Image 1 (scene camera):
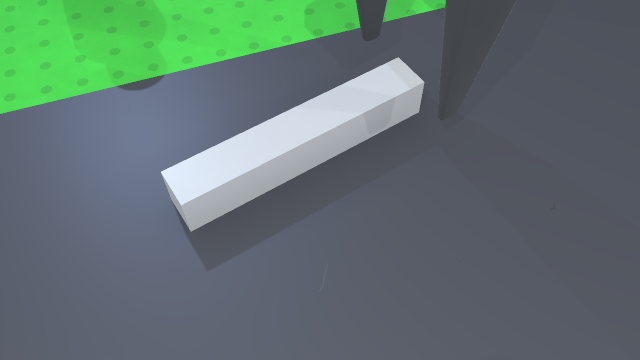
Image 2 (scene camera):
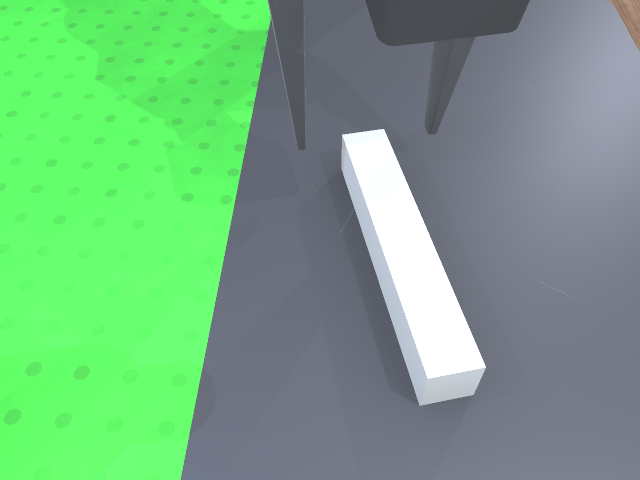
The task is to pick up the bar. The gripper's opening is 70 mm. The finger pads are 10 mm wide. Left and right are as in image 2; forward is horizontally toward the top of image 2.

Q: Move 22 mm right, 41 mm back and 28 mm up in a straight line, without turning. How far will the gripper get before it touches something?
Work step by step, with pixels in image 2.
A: Path of the gripper's tip: (366, 137) to (420, 147)
Height above the table: 24 mm to 52 mm
Nothing is in the way.
Answer: All the way
